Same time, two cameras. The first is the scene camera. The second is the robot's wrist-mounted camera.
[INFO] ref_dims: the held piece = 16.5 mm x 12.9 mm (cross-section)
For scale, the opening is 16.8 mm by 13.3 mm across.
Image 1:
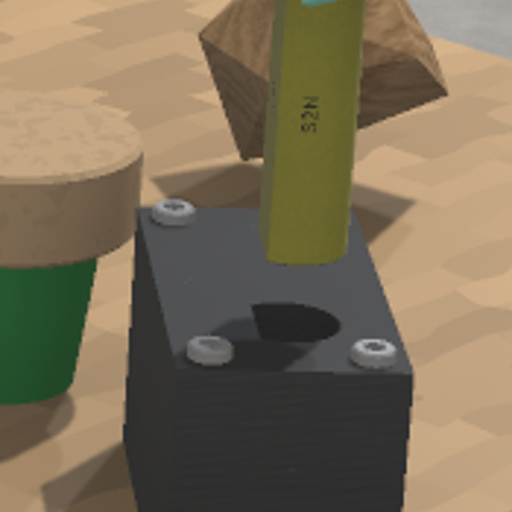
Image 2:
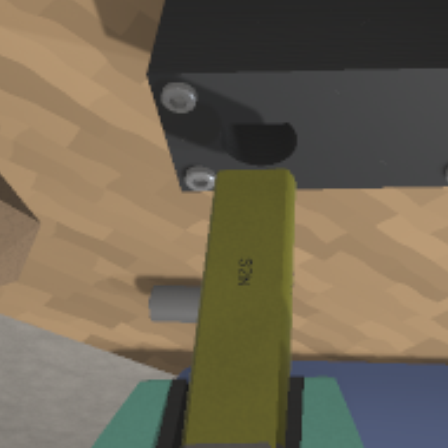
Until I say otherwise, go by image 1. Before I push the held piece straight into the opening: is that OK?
Yes. It's lined up and straight, so push it straight in.
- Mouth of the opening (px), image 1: (286,322)
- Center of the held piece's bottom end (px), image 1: (292,248)
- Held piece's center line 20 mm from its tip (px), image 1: (302,124)
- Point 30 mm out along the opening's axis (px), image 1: (300,138)
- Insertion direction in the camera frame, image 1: [-0.06, 0.92, 0.38]
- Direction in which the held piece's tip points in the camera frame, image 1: [-0.06, 0.92, 0.38]
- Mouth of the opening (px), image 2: (258,139)
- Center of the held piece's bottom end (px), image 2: (255,183)
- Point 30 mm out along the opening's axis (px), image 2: (249,255)
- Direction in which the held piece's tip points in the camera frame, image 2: [-0.01, -0.77, 0.63]
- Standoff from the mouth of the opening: 12.1 mm
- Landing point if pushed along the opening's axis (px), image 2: (259,140)
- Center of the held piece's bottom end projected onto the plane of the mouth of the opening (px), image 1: (287,322)
